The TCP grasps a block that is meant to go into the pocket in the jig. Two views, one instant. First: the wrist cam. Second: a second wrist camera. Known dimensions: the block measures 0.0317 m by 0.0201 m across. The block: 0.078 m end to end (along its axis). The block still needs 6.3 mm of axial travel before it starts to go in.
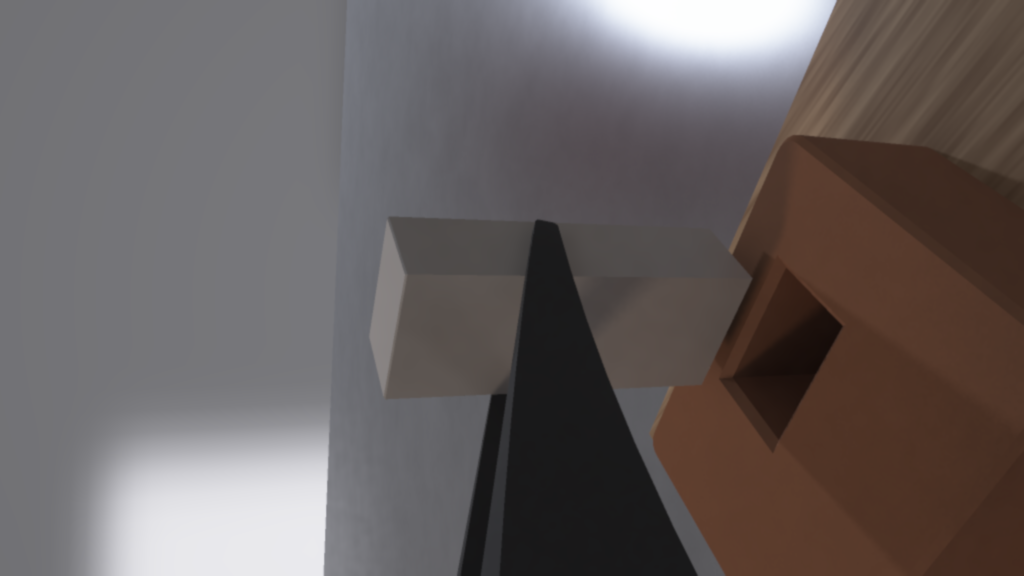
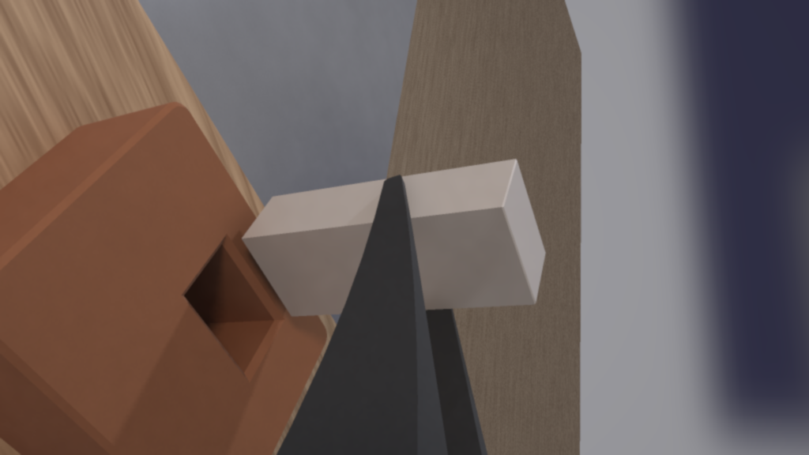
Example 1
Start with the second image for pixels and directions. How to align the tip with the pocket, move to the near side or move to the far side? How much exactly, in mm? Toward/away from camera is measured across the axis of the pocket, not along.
13.7 mm to the near side

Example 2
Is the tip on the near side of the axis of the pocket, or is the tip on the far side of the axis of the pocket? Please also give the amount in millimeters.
13.7 mm to the far side

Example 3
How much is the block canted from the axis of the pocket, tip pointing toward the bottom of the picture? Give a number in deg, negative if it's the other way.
0

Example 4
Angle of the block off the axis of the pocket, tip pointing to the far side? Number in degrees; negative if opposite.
0

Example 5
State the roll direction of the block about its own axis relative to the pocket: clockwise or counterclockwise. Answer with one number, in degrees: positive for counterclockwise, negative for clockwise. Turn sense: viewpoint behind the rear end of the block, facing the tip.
-1

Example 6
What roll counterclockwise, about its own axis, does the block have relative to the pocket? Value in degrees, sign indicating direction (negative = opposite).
-1

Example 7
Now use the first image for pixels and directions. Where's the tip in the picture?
(706, 307)

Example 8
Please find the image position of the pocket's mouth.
(775, 354)

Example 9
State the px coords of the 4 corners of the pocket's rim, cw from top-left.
(778, 267), (835, 326), (771, 440), (725, 377)

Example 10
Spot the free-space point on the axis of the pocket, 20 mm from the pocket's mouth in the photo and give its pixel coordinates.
(698, 356)

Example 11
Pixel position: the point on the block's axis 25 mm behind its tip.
(613, 307)

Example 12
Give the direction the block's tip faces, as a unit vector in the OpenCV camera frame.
[0.93, 0.00, 0.36]

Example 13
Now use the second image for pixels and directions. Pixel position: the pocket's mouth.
(238, 308)

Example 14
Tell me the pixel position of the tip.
(281, 257)

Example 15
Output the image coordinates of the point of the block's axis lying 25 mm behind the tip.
(350, 250)

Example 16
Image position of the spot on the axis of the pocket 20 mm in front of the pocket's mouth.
(293, 305)

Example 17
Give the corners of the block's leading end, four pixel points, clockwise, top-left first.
(271, 196), (315, 272), (290, 316), (240, 238)

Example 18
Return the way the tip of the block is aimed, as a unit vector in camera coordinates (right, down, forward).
[-0.89, 0.10, 0.44]

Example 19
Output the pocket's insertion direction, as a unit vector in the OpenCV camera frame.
[-0.89, 0.10, 0.44]

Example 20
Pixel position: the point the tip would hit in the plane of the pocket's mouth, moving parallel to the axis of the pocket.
(265, 258)

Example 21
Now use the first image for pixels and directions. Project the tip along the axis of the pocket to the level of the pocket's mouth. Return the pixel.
(728, 307)
